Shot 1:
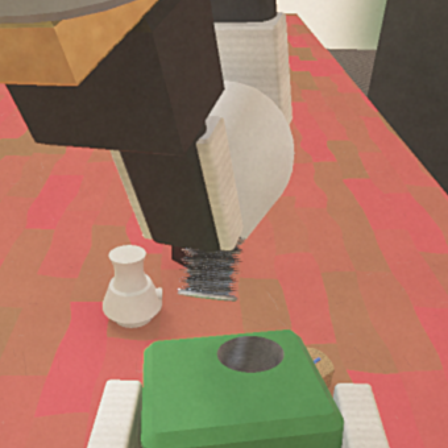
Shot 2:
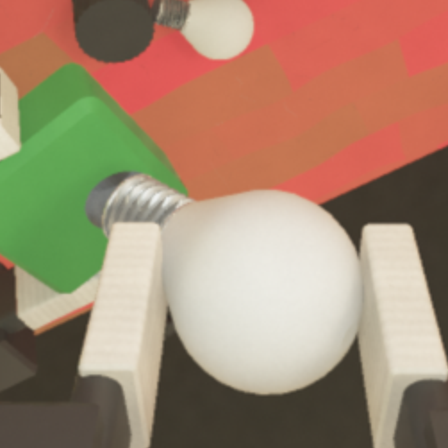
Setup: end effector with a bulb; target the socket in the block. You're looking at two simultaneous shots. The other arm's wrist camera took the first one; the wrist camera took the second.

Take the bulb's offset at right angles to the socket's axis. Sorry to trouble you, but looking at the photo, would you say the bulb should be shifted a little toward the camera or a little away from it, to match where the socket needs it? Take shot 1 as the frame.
toward
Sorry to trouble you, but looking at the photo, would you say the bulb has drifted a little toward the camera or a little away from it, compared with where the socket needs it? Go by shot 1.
away
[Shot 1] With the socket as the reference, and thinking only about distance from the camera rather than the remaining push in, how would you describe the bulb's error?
Further from the camera than the target
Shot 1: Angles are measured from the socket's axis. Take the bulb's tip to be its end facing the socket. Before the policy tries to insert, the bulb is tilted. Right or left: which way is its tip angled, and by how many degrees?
Left, 8 degrees
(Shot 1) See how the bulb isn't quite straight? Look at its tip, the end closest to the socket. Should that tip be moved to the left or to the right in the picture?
Right
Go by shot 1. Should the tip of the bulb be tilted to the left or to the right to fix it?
The tip should be tilted to the right.
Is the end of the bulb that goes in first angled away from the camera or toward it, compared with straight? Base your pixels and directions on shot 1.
toward
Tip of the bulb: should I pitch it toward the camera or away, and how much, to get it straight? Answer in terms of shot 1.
Away, 25°
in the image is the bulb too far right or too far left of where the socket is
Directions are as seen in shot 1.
too far left
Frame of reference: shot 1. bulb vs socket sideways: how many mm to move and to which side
9.4 mm, right
